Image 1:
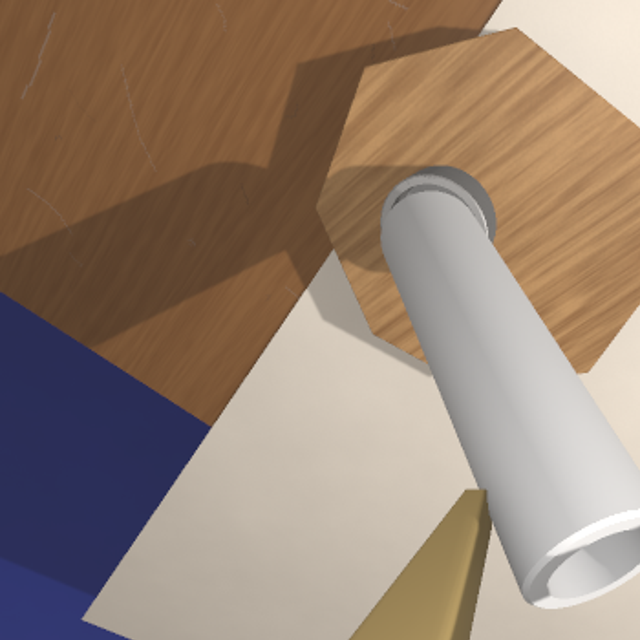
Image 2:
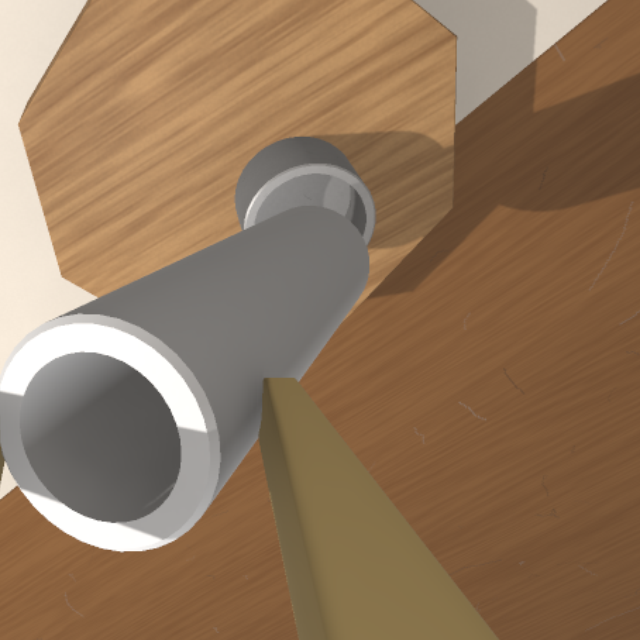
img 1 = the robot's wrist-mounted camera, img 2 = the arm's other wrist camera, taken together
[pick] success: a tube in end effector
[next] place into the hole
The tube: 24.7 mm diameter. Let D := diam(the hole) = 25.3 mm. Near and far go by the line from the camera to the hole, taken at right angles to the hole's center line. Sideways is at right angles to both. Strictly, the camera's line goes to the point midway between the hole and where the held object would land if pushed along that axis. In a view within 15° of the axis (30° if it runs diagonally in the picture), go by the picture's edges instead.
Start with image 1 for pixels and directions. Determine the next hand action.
Tilt the tube's tail end 24.6° left and 15.2° up in the image, pivoting on its leading end. Shift the tube 3.0 mm left and 1.8 mm down in the image. Then slide it straight in.

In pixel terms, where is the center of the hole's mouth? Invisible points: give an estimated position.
(434, 234)

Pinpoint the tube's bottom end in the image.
(431, 240)

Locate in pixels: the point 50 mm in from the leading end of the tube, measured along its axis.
(497, 365)

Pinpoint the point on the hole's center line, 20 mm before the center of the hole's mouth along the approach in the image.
(416, 253)

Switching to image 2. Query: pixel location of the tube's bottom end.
(308, 264)

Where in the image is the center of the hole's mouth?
(309, 226)

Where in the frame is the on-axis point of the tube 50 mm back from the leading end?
(238, 322)

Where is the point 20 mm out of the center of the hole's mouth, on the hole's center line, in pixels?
(329, 268)

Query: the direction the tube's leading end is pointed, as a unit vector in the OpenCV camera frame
[0.42, -0.23, 0.88]

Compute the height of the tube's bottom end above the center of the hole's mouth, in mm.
14.9 mm

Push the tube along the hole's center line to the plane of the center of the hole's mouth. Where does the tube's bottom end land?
(295, 233)

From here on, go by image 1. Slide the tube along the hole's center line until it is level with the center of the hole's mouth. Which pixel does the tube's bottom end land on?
(444, 227)

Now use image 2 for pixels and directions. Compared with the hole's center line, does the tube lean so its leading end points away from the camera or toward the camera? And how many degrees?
Away, 26.0°

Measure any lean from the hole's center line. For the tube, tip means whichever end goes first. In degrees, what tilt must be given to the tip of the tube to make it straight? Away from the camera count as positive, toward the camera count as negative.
-26.0°
